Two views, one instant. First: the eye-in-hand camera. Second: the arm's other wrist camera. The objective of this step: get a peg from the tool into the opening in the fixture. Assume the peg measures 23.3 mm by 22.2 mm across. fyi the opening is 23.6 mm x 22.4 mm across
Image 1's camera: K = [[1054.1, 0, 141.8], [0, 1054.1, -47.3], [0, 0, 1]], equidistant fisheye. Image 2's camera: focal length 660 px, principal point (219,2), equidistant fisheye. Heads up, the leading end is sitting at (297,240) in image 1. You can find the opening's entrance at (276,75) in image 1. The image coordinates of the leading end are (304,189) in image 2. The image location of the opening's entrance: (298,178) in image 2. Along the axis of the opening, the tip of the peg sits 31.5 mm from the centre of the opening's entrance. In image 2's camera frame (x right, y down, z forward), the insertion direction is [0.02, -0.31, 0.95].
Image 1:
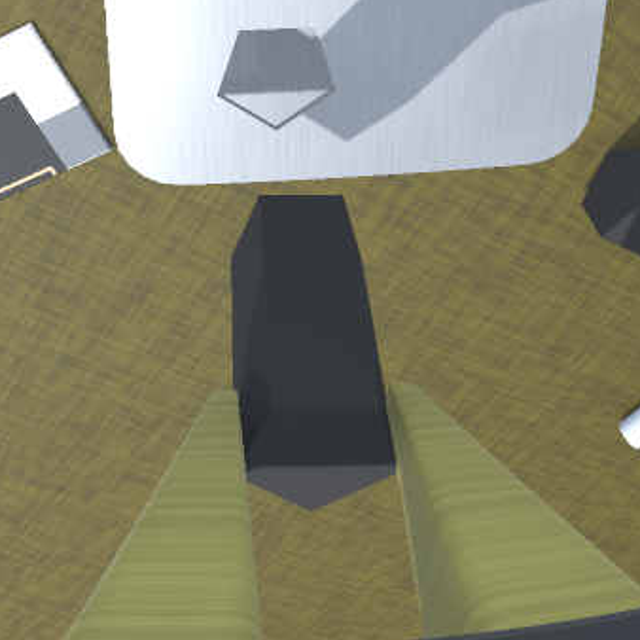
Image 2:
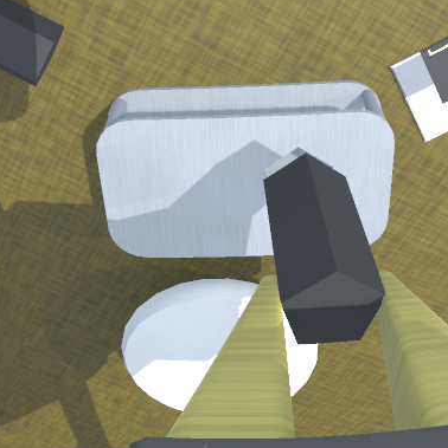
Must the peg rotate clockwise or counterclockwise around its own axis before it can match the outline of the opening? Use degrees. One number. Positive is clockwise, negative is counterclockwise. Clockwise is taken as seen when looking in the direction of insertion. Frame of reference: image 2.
-2

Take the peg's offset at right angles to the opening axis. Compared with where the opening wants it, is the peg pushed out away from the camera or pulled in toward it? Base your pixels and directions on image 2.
Pulled in

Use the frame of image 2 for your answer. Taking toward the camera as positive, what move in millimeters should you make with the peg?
-16.9 mm

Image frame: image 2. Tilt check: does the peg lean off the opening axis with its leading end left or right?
Left

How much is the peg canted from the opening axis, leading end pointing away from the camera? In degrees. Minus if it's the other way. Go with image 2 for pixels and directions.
1
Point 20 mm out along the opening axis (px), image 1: (287,126)
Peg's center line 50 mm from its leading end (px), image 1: (318,452)
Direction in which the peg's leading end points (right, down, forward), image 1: [0.06, -0.37, 0.93]
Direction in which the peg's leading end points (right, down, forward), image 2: [-0.02, -0.29, 0.96]
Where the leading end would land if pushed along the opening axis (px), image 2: (295,135)
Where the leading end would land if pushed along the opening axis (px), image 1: (281,149)
